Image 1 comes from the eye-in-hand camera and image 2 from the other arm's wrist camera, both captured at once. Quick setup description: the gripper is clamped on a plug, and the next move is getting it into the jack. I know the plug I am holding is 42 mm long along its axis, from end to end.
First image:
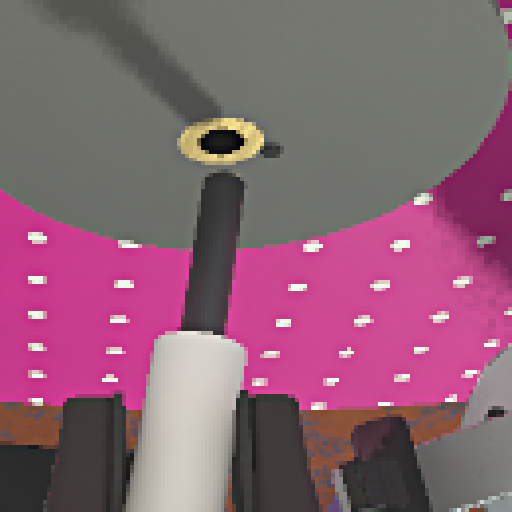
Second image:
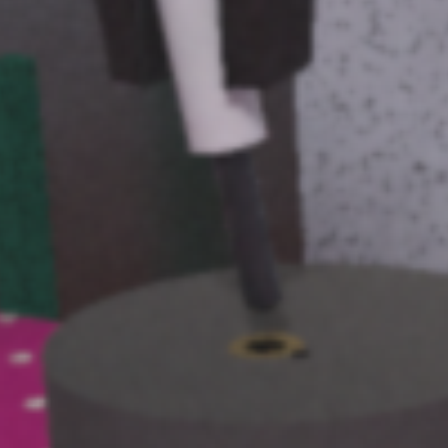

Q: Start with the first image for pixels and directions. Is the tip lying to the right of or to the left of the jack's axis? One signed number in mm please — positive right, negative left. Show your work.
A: Tip at (224, 178), jack at (221, 141)
Gap along the axis ≈ 4.3 mm
Pushed straight in, it lands at (223, 141)
Its miss has a component of 1.6 px right
Scale that way ≈ 10.43 px/mm
Offset = 1.6 / 10.43 = 0.2 mm
So: +0.2
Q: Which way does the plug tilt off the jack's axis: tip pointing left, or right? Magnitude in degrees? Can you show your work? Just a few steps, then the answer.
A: Tip at (224, 178)
30 mm back along its center line: (180, 475)
If it were straight, that would be at (237, 474)
The difference has a component of 57.4 px left
At about 12.69 px/mm, that's 57.4 / 12.69 = 4.5 mm
Its tail end leans asin(4.5 / 30) = 9° that way, so its tip points right
So: Right, 9°
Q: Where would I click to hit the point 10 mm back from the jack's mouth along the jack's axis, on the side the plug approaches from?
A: (225, 228)
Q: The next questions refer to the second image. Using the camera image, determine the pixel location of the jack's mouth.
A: (265, 346)
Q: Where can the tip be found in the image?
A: (264, 307)
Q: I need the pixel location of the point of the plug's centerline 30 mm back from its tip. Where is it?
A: (203, 29)
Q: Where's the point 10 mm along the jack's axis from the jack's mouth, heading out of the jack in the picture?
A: (260, 255)
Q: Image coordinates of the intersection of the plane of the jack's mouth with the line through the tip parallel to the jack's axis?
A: (266, 346)
